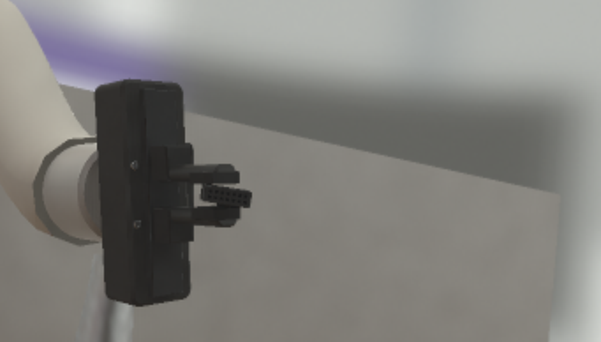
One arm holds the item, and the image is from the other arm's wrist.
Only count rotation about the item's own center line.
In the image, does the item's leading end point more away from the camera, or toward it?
Toward

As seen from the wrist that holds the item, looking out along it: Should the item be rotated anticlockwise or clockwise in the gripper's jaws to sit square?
Clockwise

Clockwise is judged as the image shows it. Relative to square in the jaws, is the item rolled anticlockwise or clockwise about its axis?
Clockwise
